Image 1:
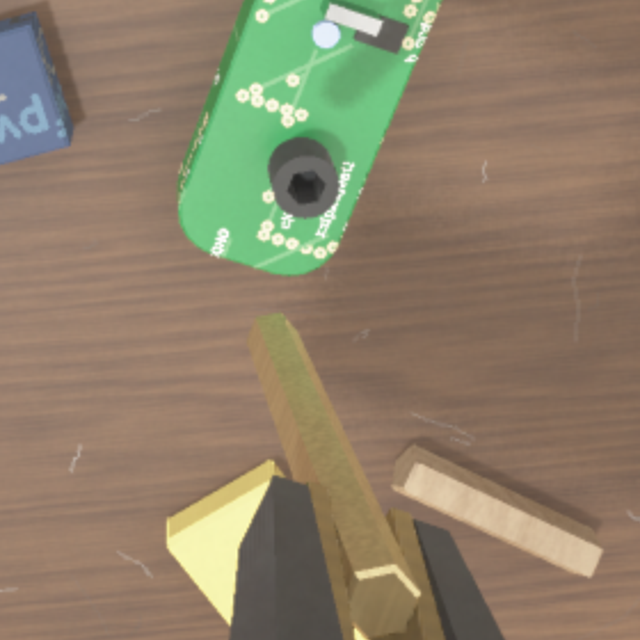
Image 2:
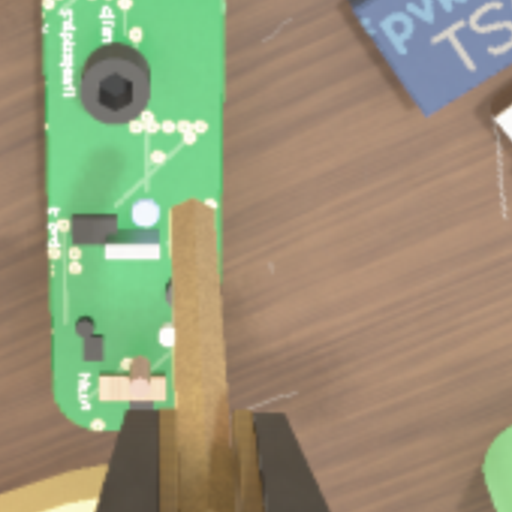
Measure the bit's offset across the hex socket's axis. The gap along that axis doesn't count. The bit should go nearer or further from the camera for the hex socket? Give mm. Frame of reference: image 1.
Further, 5 mm.

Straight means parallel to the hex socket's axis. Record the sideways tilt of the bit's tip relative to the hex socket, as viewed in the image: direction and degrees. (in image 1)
Left, 5°

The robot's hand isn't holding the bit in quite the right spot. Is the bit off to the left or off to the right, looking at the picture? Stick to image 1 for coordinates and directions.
It's off to the left.

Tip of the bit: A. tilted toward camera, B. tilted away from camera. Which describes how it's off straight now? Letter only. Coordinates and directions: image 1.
B

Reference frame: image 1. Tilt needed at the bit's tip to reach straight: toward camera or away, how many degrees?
Toward, 9°
